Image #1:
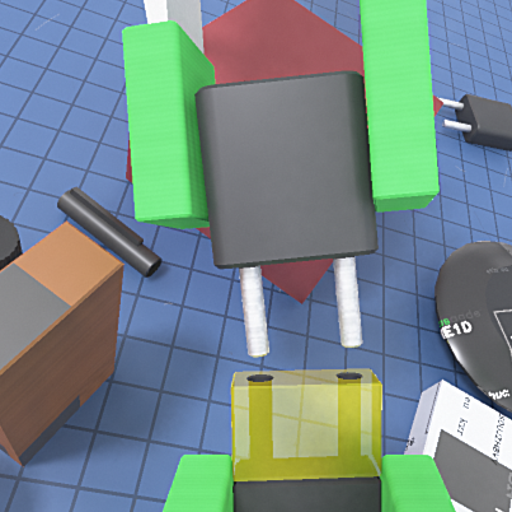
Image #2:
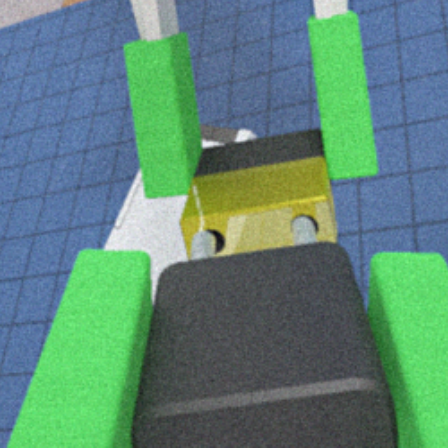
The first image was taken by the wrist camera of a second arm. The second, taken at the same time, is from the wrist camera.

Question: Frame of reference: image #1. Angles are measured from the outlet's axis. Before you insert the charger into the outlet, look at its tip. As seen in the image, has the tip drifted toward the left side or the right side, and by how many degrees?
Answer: The right side, 5 degrees

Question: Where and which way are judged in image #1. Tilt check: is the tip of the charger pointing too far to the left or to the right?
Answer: right

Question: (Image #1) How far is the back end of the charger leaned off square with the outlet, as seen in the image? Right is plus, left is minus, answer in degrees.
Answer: -5°

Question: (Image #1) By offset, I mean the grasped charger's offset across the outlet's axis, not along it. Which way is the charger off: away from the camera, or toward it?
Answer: toward

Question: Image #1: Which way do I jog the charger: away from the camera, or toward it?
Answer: away

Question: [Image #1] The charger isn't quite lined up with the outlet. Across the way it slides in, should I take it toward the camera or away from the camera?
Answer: away
